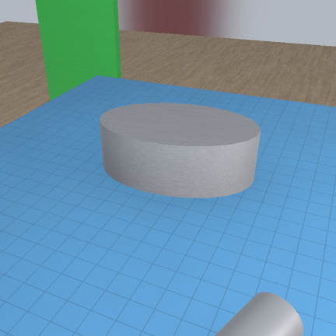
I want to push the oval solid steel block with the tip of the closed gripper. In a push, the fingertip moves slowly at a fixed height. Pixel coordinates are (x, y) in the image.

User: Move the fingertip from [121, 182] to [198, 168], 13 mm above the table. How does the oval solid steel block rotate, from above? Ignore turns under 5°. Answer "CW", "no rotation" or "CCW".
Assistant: CCW
